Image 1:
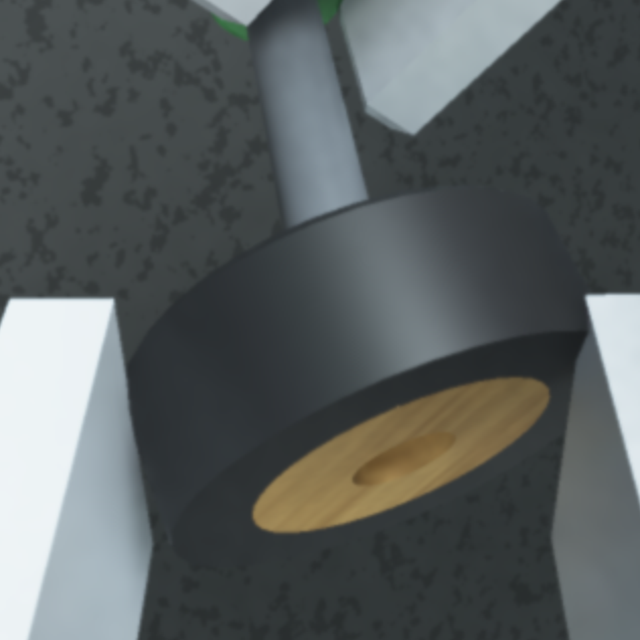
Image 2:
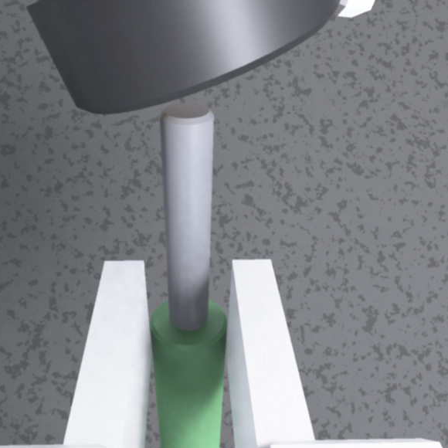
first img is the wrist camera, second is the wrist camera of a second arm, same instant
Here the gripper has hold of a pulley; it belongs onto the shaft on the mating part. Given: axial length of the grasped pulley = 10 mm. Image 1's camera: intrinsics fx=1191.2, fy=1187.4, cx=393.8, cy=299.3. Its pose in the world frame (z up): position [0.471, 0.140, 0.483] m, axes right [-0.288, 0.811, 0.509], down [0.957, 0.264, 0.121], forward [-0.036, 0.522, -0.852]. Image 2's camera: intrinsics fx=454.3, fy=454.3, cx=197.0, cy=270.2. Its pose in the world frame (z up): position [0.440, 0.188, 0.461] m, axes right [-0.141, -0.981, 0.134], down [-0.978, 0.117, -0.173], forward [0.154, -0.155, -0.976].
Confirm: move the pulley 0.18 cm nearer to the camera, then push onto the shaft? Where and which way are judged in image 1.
No. That move goes the wrong way. Swing the pulley's rear end 11° to the left and 17° nearer to the camera, pivoting on its leading end. Move the pulley 0.18 cm further from the camera. Then push it straight on.
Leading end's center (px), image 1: [341, 317]
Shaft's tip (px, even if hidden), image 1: [336, 265]
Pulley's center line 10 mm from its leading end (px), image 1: [402, 455]
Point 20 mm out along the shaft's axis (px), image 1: [390, 513]
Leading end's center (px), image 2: [201, 55]
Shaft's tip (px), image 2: [186, 110]
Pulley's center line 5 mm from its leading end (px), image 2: [185, 4]
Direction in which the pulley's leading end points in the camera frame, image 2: [0.34, 0.76, 0.56]
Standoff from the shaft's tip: 0.62 cm
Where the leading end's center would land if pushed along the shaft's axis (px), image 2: [201, 112]
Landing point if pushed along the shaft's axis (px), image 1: [327, 248]
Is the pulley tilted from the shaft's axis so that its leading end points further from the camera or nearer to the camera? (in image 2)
Nearer
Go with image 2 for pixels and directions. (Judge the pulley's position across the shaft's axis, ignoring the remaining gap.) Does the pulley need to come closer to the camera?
No.
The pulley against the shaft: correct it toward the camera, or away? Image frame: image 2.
away
